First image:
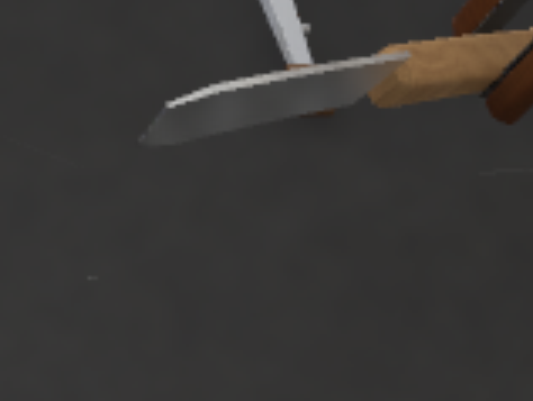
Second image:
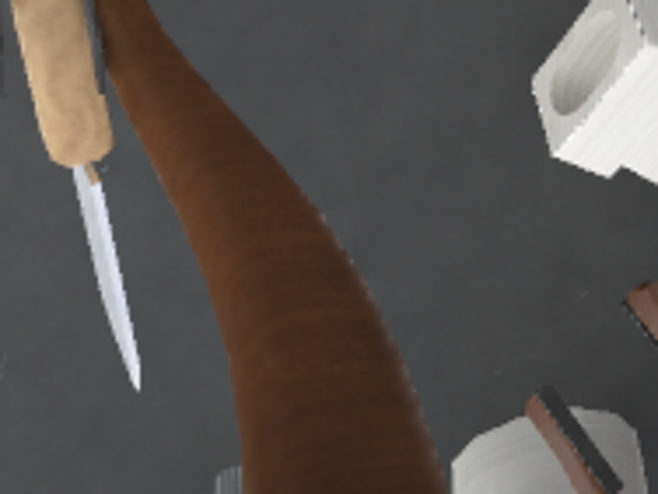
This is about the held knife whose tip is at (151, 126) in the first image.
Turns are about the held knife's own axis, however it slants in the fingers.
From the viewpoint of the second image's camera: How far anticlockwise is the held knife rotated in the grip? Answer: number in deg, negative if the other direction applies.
9.0
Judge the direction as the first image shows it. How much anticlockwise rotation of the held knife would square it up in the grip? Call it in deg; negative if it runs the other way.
9.0
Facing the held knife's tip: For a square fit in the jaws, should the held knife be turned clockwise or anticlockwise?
anticlockwise
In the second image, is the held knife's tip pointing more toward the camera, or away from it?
away
